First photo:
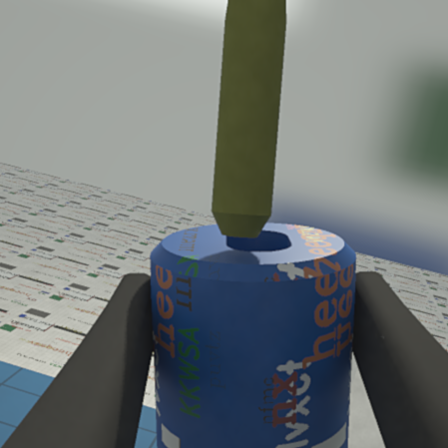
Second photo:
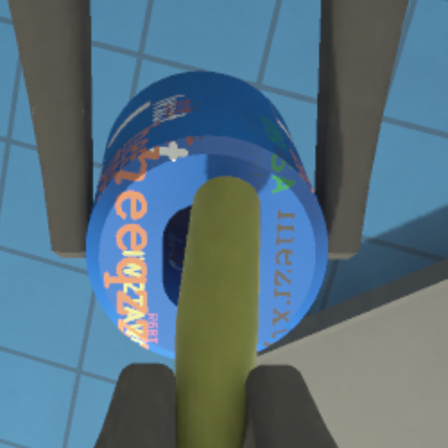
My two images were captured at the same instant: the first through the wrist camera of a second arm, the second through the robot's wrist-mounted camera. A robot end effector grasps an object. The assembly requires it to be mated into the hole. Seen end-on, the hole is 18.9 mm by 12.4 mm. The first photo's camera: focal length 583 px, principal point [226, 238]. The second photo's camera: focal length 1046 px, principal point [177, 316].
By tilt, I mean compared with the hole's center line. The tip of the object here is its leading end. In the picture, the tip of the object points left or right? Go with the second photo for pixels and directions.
right
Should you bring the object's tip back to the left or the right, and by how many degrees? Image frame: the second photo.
The left, 5.6°
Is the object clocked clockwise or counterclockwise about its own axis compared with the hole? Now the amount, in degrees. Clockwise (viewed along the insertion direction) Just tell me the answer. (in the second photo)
Clockwise, 0.7°
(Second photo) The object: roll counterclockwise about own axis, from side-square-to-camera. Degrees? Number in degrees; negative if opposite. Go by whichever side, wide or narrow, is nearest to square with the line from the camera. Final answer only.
2.0
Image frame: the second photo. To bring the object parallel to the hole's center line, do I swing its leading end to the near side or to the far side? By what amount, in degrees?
Far side, 8.0°
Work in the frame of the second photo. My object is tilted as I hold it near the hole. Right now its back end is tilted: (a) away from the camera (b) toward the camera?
a
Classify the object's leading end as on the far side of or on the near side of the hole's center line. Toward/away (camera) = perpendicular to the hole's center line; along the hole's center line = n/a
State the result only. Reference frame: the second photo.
Near side
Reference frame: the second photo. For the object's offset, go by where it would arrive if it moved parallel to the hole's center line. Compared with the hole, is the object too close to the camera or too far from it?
Too close
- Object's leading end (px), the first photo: [239, 235]
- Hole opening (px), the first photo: [257, 240]
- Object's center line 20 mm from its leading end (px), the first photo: [247, 121]
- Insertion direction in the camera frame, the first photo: [0.01, 0.97, 0.22]
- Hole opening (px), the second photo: [200, 260]
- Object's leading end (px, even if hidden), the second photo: [226, 214]
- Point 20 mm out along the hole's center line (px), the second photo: [204, 310]
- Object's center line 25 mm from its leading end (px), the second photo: [219, 299]
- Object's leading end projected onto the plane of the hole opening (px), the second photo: [225, 208]
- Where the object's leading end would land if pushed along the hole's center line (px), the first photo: [239, 251]
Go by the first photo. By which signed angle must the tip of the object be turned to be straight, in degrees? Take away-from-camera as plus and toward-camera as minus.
+8.7°
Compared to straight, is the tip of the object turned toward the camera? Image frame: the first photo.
Yes
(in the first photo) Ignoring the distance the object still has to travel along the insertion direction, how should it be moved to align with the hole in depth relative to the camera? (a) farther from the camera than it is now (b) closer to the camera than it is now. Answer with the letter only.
a
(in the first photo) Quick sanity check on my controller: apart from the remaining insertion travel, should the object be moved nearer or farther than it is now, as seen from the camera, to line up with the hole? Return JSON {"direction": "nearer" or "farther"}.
{"direction": "farther"}
